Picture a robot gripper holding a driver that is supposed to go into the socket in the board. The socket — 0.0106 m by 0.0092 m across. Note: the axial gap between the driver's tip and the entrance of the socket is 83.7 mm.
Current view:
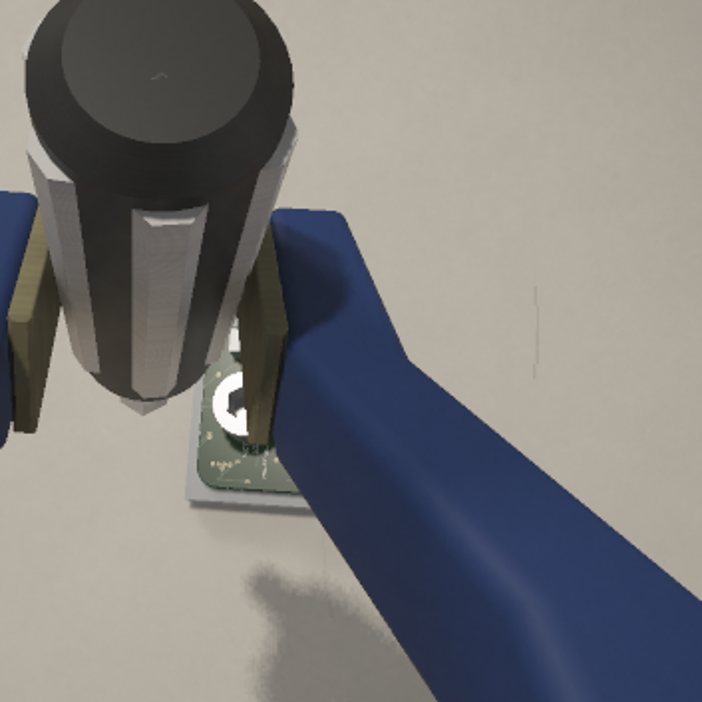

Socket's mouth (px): (244, 403)
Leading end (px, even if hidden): (144, 390)
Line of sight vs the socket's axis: 14 degrees
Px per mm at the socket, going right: 3.7
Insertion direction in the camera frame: [0.21, 0.27, 0.94]
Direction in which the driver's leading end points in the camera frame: [-0.06, 0.29, 0.95]
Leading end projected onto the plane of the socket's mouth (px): (225, 455)

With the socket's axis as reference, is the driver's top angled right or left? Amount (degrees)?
Right, 16 degrees

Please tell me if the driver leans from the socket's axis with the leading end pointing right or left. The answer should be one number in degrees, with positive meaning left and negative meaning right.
16

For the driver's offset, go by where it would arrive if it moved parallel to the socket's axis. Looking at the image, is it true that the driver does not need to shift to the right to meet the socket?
No

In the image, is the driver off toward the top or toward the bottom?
Bottom

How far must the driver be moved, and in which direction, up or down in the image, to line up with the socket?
13.9 mm up

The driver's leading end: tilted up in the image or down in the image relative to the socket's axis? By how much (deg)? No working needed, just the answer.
Down, 1 degree

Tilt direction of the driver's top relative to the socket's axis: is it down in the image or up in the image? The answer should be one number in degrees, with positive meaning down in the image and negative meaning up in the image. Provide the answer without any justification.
-1
